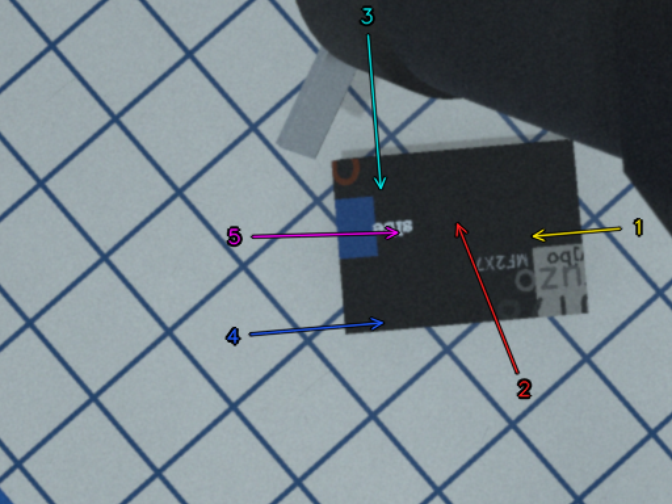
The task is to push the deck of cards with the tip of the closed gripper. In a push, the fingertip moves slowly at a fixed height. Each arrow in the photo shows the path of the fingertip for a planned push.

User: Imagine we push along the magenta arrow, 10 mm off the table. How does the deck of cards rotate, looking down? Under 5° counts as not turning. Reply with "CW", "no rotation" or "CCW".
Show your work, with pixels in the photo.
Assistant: The push goes from (252, 236) to (397, 232).
In the photo, it goes mostly right.
The center of mass is at (460, 232).
The push's line passes through the center of mass.
Pushing right, through the center of mass, slides it with almost no turn.
Answer: no rotation
